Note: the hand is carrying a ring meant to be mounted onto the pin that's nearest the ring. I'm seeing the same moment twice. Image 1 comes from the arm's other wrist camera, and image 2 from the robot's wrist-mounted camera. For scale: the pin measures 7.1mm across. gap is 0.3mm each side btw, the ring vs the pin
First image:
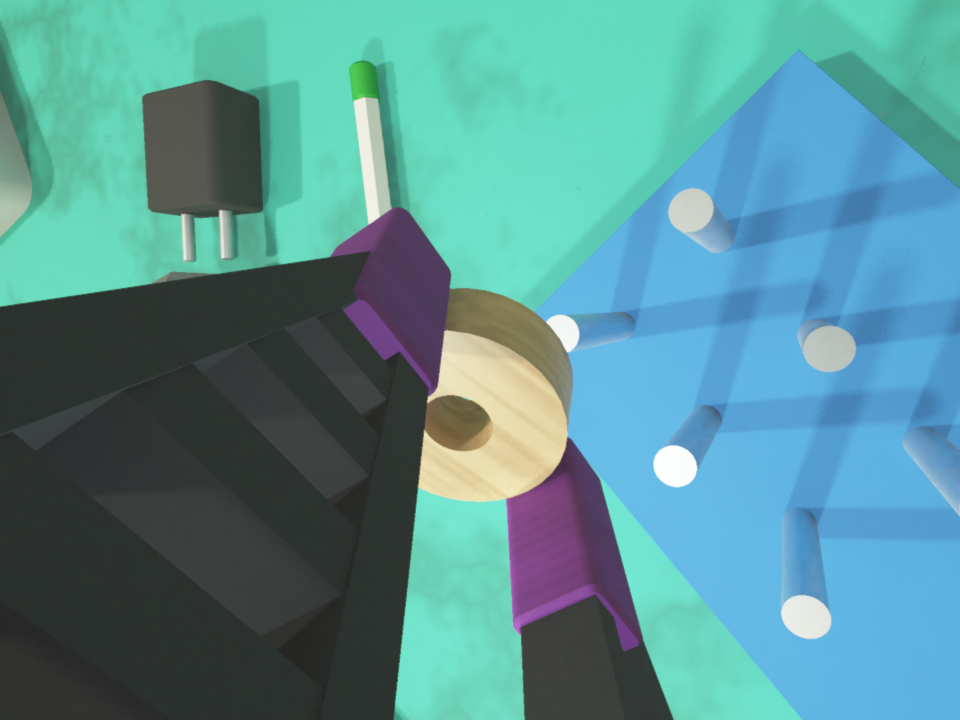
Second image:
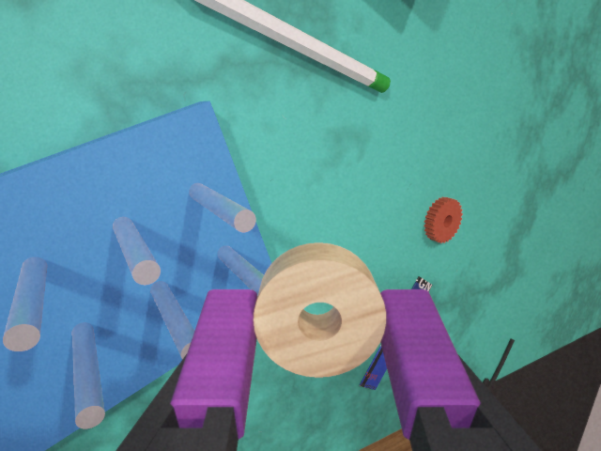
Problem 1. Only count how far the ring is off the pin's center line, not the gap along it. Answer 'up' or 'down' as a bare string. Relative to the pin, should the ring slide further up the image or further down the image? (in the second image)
up

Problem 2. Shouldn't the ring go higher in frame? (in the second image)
Yes

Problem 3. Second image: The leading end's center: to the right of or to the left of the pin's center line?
Left

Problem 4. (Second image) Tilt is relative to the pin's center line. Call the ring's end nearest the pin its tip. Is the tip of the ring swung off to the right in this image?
Yes.

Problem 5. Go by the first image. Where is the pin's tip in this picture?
(560, 334)

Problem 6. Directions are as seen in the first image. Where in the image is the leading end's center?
(473, 374)

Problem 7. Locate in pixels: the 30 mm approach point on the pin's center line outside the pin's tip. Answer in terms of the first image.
(491, 343)

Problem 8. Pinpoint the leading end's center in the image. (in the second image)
(317, 297)

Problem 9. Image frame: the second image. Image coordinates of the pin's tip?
(245, 221)

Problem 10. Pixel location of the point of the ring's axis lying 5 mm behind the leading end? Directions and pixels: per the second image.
(318, 310)

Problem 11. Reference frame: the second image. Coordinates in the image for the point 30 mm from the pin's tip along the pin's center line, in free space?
(296, 253)

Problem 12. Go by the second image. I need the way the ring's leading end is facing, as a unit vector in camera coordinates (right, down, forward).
[0.00, -0.29, 0.96]

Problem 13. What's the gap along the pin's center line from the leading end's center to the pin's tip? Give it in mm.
45.0 mm

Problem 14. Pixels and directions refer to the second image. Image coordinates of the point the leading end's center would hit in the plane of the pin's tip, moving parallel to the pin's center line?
(232, 233)

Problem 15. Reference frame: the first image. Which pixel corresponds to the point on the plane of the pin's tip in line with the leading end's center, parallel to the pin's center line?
(584, 349)
